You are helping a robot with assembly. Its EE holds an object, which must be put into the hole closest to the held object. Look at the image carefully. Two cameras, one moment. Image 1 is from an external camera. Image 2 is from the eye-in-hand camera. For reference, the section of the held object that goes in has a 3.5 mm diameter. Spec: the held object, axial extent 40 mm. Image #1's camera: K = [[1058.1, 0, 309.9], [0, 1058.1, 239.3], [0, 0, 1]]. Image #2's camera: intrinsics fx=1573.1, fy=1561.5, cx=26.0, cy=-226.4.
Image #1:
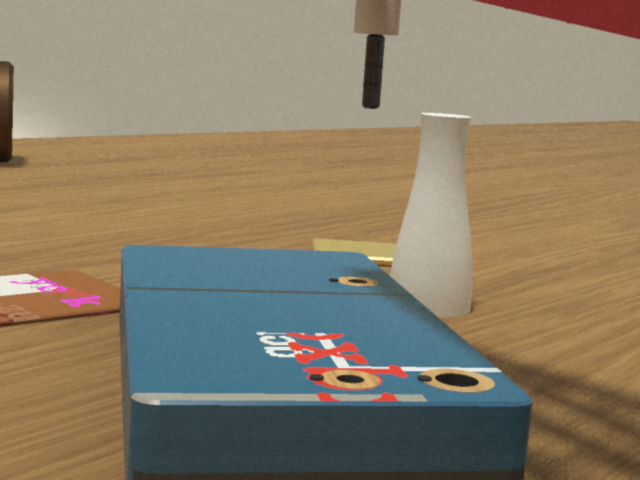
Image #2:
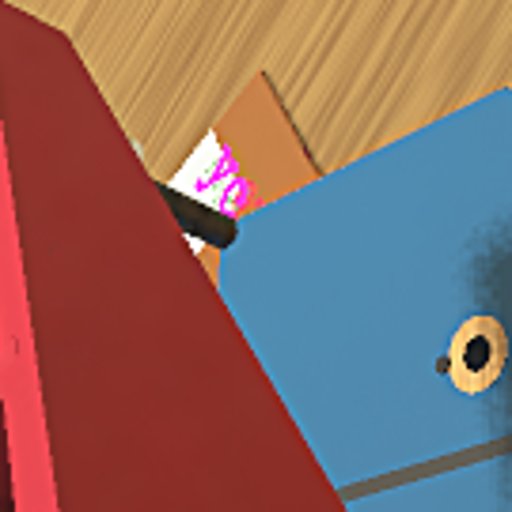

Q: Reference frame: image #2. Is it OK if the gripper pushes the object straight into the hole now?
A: Yes. It's lined up and straight, so slide it straight in.
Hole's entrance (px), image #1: [357, 281]
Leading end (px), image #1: [370, 108]
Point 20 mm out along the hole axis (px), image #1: [365, 181]
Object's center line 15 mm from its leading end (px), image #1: [376, 28]
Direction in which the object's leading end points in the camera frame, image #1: [-0.06, 0.98, 0.18]
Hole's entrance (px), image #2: [477, 353]
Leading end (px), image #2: [230, 235]
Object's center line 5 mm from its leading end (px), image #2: [190, 216]
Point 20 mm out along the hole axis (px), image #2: [336, 285]
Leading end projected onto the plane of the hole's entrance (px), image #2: [476, 354]
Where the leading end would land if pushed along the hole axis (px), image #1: [357, 281]
